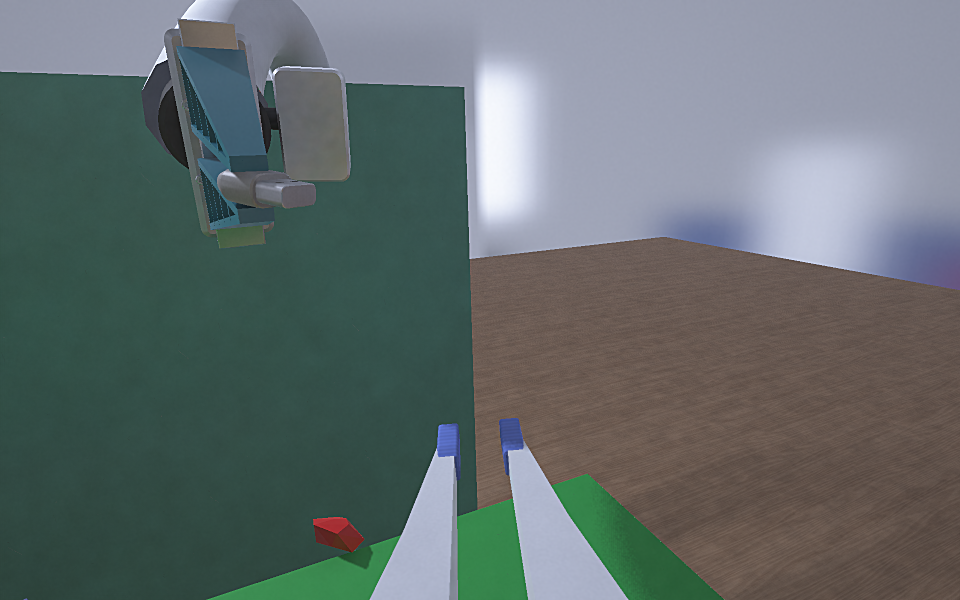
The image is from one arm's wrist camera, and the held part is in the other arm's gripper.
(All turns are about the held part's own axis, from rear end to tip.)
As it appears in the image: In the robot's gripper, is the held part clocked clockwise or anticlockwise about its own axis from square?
clockwise

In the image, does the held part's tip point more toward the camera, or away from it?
toward

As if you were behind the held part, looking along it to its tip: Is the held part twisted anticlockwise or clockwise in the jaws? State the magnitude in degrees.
6 degrees anticlockwise

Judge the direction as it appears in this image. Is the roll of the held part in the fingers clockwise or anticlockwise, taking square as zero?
clockwise

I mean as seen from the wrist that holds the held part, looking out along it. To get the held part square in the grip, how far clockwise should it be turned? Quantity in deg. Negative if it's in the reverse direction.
6
